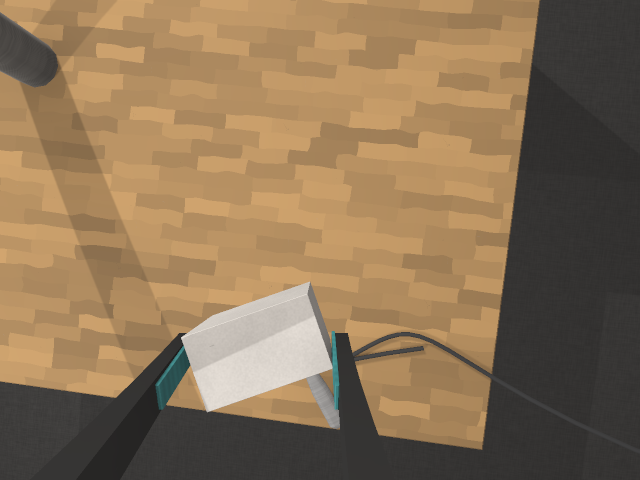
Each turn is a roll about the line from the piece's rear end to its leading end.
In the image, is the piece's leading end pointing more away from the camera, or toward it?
Away
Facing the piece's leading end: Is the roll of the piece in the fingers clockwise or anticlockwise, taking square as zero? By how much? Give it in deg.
Clockwise, 19°
